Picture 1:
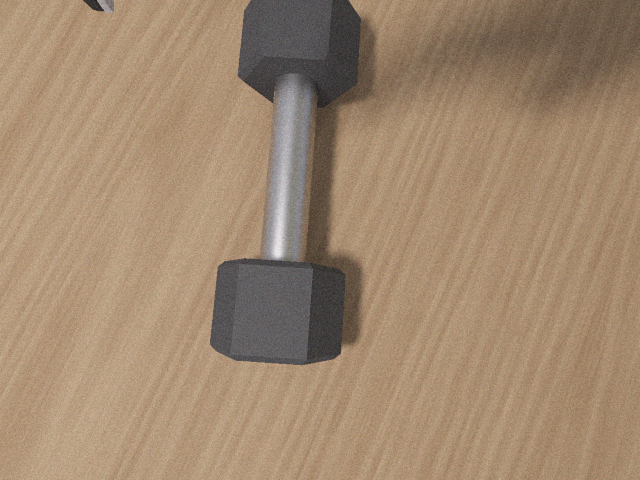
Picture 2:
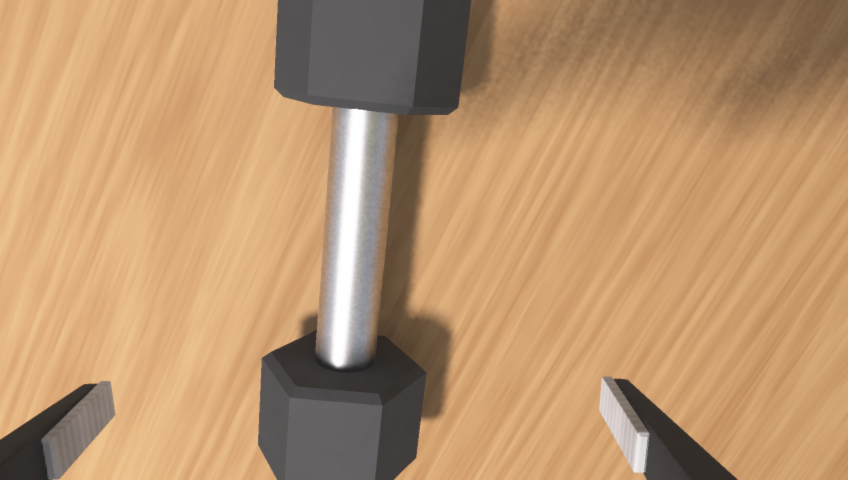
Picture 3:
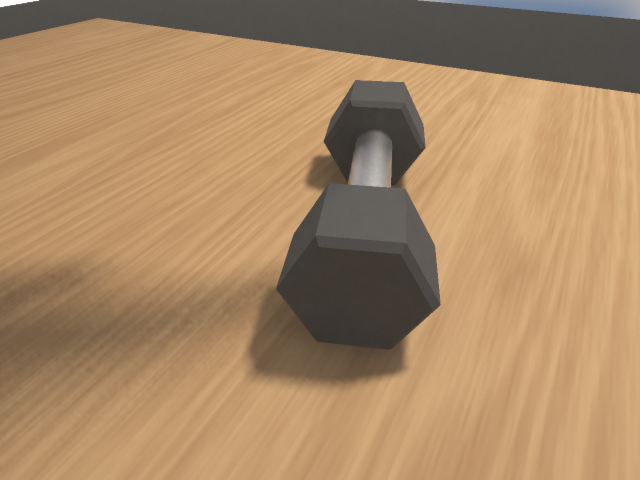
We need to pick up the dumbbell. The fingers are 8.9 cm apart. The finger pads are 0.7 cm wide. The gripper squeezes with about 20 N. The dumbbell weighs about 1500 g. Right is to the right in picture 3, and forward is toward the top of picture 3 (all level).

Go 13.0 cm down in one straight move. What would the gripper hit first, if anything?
Nothing
